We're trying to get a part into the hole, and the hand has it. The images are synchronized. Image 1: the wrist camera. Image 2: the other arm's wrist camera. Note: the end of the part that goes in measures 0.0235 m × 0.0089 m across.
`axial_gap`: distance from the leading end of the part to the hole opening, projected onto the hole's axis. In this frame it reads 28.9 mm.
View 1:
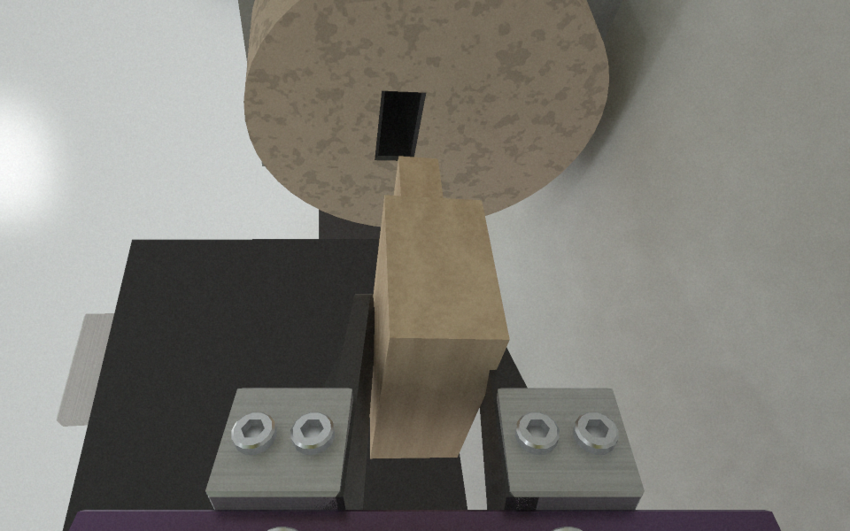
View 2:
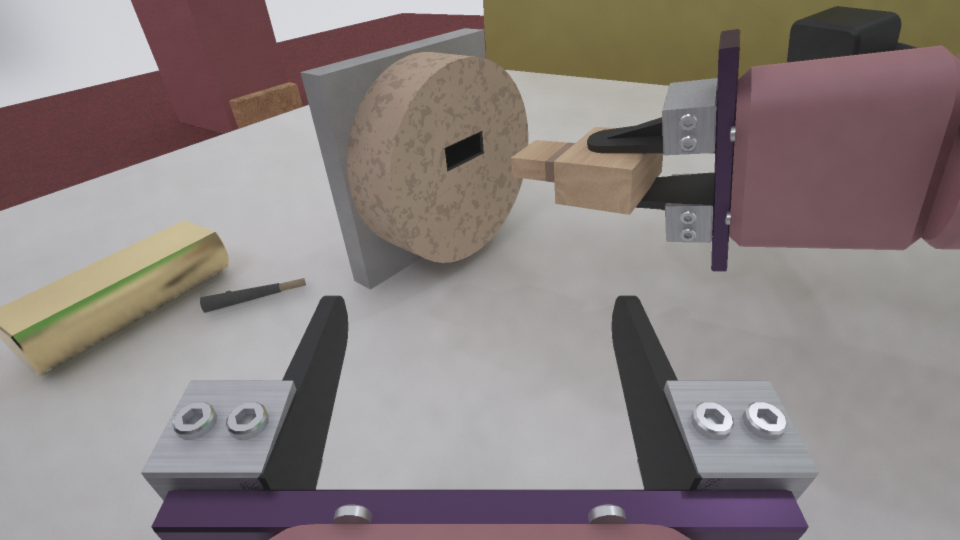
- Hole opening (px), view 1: (398, 128)
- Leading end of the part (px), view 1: (411, 194)
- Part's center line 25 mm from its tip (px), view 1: (418, 274)
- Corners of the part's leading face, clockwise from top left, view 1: (399, 156), (436, 158), (423, 228), (389, 226)
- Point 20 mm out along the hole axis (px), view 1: (404, 185)
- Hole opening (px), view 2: (465, 150)
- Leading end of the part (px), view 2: (523, 157)
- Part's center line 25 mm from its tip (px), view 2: (576, 163)
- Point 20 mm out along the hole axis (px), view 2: (497, 159)
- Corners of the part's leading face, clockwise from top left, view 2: (511, 157), (534, 140), (535, 158), (512, 176)
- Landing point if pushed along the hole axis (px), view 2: (475, 146)
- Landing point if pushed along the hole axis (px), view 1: (402, 108)

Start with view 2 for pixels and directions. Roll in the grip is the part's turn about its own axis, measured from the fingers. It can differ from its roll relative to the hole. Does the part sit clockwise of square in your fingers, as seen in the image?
Yes

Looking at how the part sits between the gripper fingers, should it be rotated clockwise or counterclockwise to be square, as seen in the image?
Counterclockwise

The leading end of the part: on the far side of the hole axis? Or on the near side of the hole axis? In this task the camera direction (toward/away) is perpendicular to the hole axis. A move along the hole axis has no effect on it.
Far side

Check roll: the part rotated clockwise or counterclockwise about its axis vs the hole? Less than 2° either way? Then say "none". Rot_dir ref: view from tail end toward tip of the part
none

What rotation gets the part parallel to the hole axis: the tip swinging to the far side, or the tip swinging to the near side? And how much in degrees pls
7° to the far side

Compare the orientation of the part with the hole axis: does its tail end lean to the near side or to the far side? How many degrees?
7° to the far side

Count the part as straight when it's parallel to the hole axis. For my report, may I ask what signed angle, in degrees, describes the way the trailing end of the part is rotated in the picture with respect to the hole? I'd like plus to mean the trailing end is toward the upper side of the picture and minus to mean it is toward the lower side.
+7°
